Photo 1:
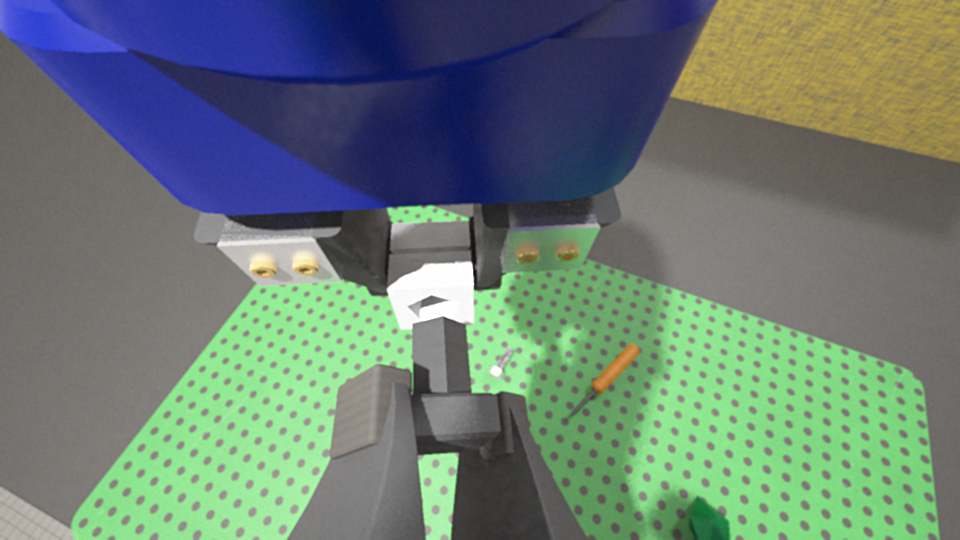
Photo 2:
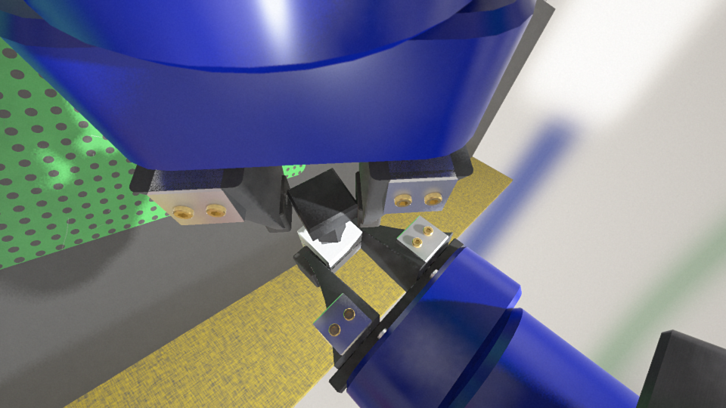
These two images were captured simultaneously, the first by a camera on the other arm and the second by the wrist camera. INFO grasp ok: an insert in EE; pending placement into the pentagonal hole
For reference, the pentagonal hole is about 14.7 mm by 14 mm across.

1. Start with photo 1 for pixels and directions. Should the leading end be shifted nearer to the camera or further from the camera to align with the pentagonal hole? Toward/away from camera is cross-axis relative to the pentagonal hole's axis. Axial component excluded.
Further

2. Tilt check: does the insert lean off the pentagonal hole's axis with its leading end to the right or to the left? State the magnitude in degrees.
Left, 2°

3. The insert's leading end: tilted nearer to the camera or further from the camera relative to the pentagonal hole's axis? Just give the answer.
Nearer

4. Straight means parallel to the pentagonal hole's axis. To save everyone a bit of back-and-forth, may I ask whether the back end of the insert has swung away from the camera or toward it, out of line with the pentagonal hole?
Away

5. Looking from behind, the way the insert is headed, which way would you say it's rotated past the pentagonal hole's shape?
Clockwise.

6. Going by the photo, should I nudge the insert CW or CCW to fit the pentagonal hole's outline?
Nudge it 14° CCW.
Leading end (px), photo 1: [438, 327]
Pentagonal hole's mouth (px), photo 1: [434, 308]
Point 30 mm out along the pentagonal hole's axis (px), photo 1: [434, 419]
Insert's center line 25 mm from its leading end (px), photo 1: [442, 426]
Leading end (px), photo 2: [330, 230]
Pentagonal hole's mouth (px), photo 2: [329, 231]
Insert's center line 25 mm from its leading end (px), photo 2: [323, 203]
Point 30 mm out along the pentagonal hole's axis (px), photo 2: [325, 201]
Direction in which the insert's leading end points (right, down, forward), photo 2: [0.02, 0.50, 0.87]
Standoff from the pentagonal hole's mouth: 7.1 mm
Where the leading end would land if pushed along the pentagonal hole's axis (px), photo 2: [331, 236]
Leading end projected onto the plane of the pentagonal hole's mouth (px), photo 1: [437, 304]

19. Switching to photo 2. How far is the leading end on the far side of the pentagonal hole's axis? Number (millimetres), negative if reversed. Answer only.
-2.6

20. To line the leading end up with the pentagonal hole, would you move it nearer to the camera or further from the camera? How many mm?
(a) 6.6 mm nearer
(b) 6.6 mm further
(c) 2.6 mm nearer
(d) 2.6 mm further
d
